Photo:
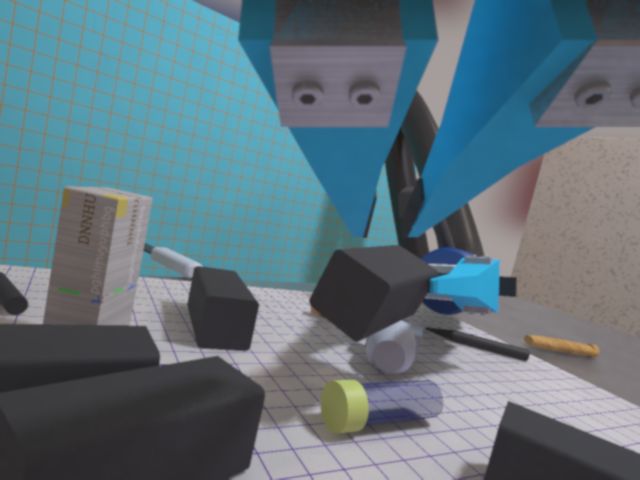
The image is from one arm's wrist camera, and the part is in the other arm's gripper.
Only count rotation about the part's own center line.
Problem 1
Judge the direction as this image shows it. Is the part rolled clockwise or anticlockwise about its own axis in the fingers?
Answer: clockwise

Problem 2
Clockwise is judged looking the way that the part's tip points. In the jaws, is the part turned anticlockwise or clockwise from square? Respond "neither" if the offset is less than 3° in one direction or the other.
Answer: anticlockwise

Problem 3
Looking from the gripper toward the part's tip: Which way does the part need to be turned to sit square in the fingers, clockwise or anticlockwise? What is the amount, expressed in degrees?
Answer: clockwise, 30°
